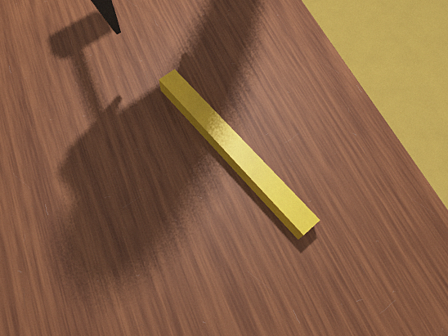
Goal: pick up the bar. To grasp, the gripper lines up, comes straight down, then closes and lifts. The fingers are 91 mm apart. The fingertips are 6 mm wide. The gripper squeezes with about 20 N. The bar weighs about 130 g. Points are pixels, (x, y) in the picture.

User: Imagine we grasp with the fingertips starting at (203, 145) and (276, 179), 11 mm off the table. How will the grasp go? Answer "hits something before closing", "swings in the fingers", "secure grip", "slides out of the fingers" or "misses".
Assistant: hits something before closing
